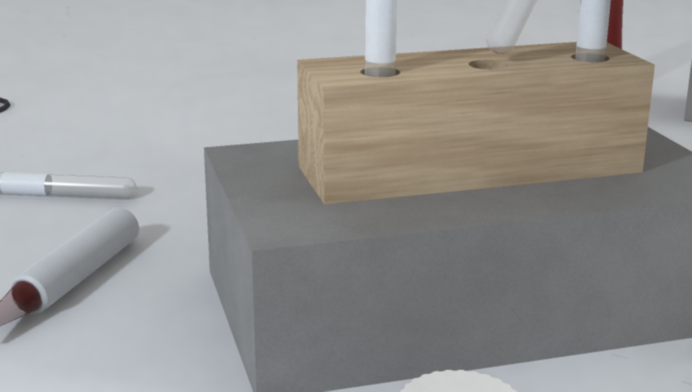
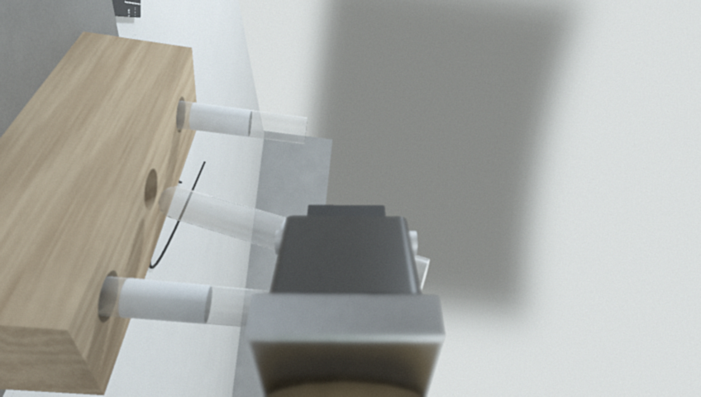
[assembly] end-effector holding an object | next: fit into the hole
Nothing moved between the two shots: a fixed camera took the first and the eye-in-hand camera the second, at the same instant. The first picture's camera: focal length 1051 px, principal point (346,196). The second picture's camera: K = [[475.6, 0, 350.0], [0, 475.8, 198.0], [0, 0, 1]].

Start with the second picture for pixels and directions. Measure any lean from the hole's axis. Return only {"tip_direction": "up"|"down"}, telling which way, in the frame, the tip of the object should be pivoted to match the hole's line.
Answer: {"tip_direction": "down"}

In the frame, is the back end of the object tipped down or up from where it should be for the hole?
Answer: down

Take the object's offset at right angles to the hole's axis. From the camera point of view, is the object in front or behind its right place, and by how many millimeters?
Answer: In front, 1.0 mm

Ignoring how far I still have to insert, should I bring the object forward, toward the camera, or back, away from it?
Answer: I should bring it back.

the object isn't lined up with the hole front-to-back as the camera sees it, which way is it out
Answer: forward, toward the camera

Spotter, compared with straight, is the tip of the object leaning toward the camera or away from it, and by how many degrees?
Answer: Away from the camera, 21°

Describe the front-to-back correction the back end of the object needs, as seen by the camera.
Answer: Leaning away from the camera

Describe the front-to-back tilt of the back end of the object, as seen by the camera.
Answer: Leaning toward the camera

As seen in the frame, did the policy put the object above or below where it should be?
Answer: Below

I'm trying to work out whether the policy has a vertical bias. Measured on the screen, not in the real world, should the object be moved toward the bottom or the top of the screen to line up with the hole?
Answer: Top
